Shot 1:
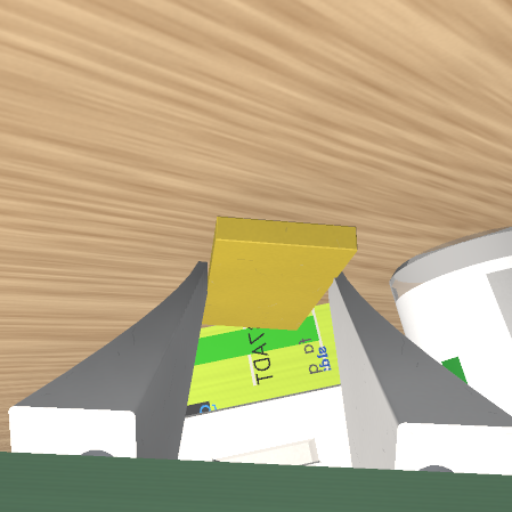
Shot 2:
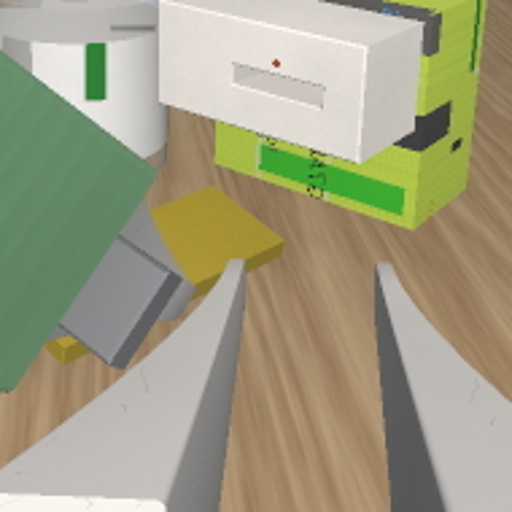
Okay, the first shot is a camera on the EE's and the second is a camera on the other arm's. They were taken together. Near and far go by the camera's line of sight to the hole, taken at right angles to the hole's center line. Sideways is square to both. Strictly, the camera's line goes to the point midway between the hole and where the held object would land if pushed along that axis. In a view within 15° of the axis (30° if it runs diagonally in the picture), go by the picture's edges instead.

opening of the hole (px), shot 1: (266, 459)
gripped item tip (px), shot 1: (249, 318)
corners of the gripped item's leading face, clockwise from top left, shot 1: (202, 307), (296, 313), (296, 330), (201, 324)
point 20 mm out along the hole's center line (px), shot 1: (266, 458)
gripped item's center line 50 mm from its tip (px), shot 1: (274, 261)
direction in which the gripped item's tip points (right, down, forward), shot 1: [-0.10, 0.51, 0.85]
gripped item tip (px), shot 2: (246, 219)
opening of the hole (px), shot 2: (275, 85)
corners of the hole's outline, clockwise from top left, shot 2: (232, 63), (322, 87), (321, 108), (232, 83)
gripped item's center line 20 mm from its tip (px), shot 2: (189, 244)
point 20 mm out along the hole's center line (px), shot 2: (227, 106)
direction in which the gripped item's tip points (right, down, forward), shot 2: [0.68, -0.19, 0.71]
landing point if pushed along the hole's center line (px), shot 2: (262, 209)
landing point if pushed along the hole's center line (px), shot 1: (250, 324)

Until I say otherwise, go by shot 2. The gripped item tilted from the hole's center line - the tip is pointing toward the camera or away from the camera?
toward

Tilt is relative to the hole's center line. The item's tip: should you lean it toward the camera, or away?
away

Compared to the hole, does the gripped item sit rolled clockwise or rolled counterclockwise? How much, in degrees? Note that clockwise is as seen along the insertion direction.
clockwise, 13°

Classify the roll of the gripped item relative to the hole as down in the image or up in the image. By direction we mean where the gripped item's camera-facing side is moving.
down

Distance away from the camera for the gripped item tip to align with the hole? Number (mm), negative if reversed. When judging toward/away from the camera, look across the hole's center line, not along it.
-23.1

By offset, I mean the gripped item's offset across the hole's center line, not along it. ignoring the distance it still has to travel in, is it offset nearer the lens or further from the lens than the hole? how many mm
further from the lens, 23.1 mm

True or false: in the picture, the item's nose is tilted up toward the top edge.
False

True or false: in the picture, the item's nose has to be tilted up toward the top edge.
True

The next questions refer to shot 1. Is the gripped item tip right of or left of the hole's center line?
left

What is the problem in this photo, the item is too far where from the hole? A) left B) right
A
